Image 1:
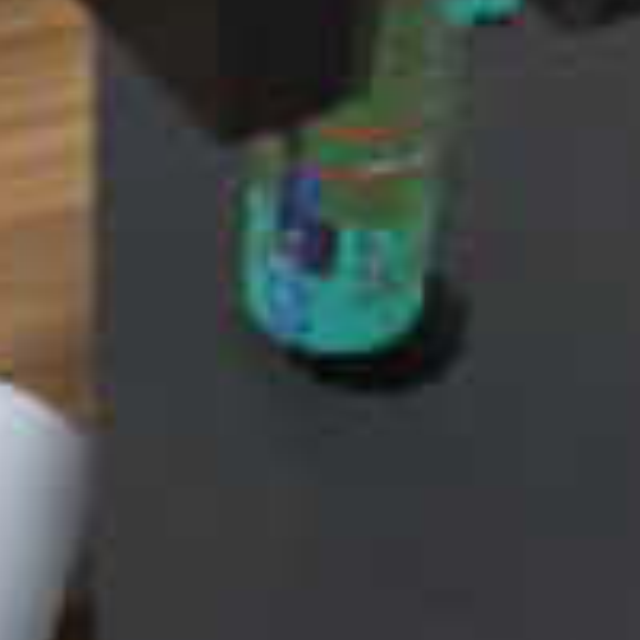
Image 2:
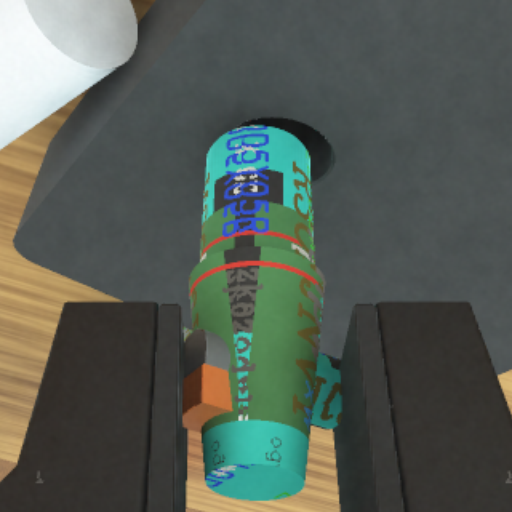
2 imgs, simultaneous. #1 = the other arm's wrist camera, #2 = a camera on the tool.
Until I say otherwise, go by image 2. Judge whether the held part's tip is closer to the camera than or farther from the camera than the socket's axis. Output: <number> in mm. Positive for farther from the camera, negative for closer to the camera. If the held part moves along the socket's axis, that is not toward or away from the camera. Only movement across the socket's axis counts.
-1.9

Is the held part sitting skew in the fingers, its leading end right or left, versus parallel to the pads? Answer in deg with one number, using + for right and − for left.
+2

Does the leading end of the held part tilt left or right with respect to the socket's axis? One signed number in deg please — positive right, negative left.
-6

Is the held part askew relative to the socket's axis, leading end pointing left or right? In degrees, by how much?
6 degrees left
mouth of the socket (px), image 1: (373, 323)
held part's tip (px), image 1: (332, 297)
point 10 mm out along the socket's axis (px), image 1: (375, 224)
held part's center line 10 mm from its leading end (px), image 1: (342, 189)
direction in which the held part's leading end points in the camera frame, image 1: [-0.07, 0.71, 0.70]
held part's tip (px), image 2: (258, 158)
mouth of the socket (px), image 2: (278, 155)
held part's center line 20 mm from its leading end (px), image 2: (256, 297)
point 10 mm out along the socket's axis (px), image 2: (270, 218)
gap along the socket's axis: 2.5 mm
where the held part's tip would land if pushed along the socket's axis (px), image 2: (260, 143)
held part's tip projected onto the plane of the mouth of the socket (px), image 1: (332, 321)

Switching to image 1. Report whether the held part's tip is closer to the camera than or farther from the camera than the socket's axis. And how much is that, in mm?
0.2 mm farther
